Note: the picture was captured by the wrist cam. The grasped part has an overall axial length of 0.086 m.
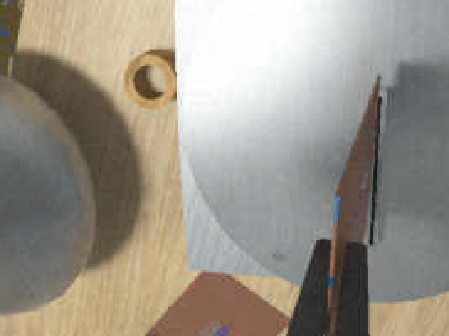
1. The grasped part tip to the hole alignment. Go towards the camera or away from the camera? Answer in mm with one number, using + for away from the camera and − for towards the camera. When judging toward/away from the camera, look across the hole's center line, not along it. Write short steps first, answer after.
Tip at (371, 155), hole at (375, 174)
Gap along the axis ≈ 9.0 mm
Pushed straight in, it lands at (372, 146)
Its miss has a component of 27.8 px towards the camera
Scale that way ≈ 2.78 px/mm
Offset = 27.8 / 2.78 = 10.0 mm
Answer: +10.0

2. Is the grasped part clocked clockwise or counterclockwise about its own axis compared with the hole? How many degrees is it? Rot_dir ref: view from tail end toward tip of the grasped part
2° clockwise

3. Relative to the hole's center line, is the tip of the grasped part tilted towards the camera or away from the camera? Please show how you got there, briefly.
If it were straight, the grasped part would be seen about 20° from end-on
It's seen about 23° from end-on
Its tail end leans 23 - 20 = 3° away from the camera, so its tip points towards the camera
Answer: Towards

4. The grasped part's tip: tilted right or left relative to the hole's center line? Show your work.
Tip at (371, 155)
50 mm back along its center line: (351, 230)
If it were straight, that would be at (370, 225)
The difference has a component of 18.5 px left
At about 4.05 px/mm, that's 18.5 / 4.05 = 4.6 mm
Its tail end leans asin(4.6 / 50) = 5° that way, so its tip points right
Answer: Right

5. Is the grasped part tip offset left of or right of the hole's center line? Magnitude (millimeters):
1.2 mm left

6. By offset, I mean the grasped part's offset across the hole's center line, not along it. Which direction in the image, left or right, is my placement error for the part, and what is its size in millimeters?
Left, 1.2 mm

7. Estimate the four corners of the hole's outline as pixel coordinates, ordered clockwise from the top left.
(377, 99), (381, 99), (373, 242), (369, 242)

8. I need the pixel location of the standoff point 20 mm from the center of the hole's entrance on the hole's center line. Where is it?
(375, 198)

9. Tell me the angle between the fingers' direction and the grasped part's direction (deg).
12

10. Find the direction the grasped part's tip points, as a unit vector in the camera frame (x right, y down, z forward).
[0.13, -0.33, 0.93]
